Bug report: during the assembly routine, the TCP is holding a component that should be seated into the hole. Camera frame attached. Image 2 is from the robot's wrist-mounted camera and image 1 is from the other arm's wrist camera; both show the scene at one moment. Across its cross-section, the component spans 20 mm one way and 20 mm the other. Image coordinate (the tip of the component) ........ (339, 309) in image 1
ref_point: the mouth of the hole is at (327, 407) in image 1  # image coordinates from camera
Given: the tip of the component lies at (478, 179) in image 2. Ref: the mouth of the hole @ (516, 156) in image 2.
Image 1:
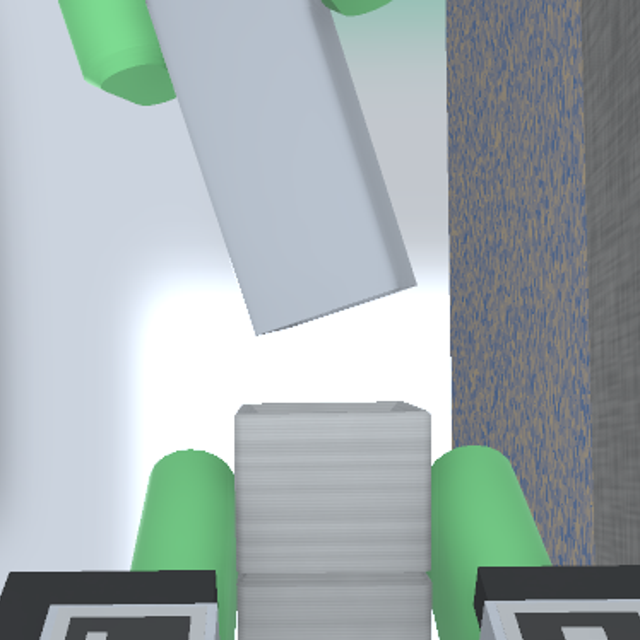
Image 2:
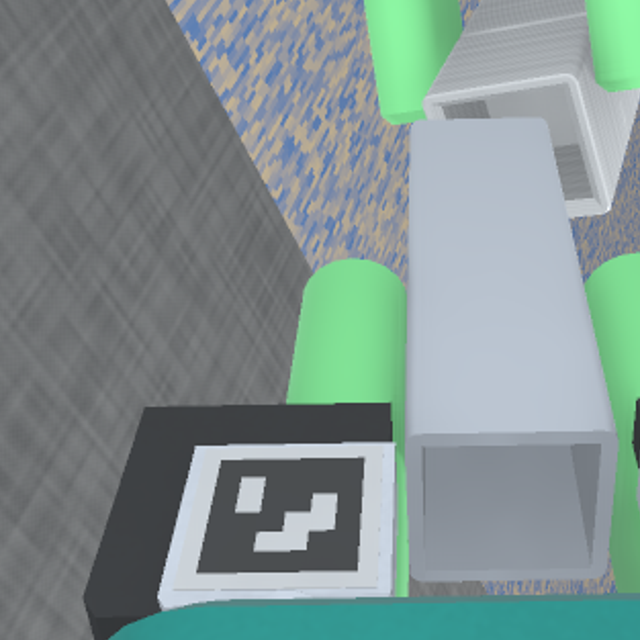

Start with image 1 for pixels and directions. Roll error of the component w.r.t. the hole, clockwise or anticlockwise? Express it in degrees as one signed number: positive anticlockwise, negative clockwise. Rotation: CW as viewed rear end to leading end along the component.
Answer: -16

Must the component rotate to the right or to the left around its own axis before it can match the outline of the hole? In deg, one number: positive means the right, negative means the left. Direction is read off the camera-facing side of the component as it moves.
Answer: 16

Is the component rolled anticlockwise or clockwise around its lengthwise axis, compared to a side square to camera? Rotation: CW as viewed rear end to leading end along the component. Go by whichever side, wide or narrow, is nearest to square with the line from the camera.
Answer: Clockwise

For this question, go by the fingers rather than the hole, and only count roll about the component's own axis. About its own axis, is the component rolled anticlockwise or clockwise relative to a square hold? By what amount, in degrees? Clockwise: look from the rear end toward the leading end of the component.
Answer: 0°

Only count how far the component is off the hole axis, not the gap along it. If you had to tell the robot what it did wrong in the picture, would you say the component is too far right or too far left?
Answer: I'd say it's too far right.

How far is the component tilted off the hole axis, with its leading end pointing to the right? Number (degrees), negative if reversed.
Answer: 17

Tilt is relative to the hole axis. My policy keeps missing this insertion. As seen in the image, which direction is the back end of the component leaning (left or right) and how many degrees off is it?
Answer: Left, 17 degrees

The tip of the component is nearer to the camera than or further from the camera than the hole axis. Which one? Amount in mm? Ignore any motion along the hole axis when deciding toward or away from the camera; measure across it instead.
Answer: Nearer, 5 mm

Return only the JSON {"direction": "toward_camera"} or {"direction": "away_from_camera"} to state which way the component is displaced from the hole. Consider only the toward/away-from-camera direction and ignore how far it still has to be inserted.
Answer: {"direction": "toward_camera"}

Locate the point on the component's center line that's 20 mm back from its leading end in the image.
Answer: (294, 170)

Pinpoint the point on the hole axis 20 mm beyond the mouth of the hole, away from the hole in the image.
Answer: (325, 266)

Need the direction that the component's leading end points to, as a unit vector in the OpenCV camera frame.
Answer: [0.31, 0.95, 0.05]

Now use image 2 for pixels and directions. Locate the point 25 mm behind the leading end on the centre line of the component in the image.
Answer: (487, 271)

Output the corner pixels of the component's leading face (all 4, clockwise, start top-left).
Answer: (409, 120), (548, 117), (543, 234), (413, 237)

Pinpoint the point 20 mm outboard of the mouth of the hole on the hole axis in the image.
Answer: (486, 227)

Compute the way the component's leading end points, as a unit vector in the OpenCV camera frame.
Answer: [0.00, -0.53, 0.85]

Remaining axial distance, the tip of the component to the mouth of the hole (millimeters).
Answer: 14 mm

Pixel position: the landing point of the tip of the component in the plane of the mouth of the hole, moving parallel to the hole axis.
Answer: (499, 133)

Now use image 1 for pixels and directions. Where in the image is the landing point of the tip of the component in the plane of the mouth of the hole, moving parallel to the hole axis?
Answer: (340, 408)
